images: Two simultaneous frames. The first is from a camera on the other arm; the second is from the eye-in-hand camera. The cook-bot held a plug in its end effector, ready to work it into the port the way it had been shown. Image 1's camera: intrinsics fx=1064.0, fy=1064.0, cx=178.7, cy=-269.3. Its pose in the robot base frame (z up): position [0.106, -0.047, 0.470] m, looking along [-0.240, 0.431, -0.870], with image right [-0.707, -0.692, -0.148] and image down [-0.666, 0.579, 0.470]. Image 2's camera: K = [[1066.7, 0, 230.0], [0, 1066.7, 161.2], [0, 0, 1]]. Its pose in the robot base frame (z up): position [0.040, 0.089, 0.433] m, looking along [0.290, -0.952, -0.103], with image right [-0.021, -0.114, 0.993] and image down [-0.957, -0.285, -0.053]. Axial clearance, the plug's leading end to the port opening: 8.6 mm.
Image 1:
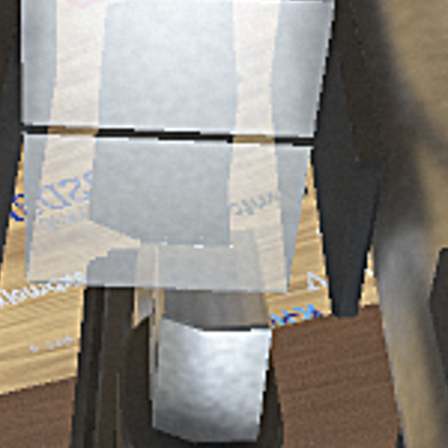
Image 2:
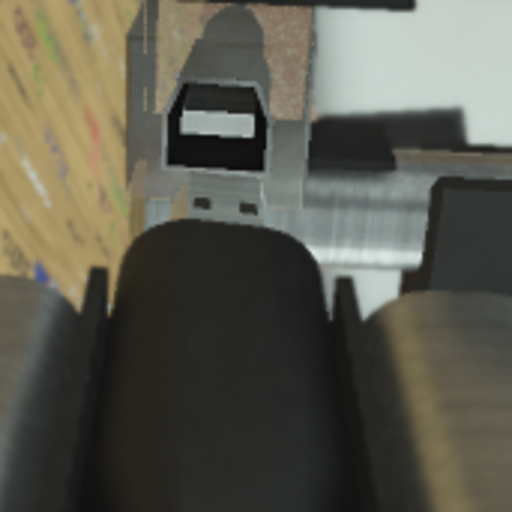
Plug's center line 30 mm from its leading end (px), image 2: [218, 460]
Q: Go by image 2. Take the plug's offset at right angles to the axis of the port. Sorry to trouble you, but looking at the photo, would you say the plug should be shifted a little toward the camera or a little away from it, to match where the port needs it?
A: toward
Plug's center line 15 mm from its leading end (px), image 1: [197, 415]
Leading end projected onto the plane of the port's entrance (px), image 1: [220, 192]
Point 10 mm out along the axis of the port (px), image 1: [153, 273]
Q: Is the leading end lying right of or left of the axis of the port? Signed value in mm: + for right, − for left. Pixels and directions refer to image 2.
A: 1
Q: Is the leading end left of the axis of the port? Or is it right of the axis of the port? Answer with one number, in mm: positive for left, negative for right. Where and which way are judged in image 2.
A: -1
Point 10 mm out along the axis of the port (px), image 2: [208, 176]
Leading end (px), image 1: [211, 276]
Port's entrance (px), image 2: [217, 127]
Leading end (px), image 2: [219, 213]
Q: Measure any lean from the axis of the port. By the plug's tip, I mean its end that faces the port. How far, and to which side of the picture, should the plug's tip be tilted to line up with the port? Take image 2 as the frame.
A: 4° to the right
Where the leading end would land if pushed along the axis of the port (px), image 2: [226, 169]
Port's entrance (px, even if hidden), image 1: [160, 177]
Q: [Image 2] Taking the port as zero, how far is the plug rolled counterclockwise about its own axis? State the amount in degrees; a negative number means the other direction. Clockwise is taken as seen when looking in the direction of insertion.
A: -5
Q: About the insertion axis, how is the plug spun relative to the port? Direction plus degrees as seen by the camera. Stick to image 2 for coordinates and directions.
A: CW 5°
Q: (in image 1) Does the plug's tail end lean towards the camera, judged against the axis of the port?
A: Yes
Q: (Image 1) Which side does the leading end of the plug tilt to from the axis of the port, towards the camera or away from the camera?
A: Away
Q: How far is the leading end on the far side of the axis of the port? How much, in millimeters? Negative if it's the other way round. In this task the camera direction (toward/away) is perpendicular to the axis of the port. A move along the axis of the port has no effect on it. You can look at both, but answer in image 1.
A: -1
